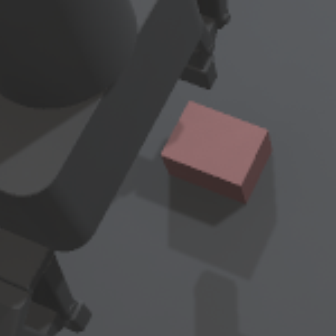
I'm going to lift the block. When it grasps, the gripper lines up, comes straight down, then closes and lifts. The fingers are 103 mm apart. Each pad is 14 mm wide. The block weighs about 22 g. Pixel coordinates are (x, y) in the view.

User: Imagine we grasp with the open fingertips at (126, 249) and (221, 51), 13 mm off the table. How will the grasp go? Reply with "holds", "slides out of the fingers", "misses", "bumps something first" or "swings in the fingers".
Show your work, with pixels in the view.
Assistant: Way in: clear.
The fingers overlap it by 9 mm from their tips.
Width at the pads: 28 mm
Once gripped, the pads press on it head-on.
Weight: about 22 g
Center of mass: (217, 152), 17 mm horizontally from the middle of where it's gripped
The pads can hold that.
Answer: holds
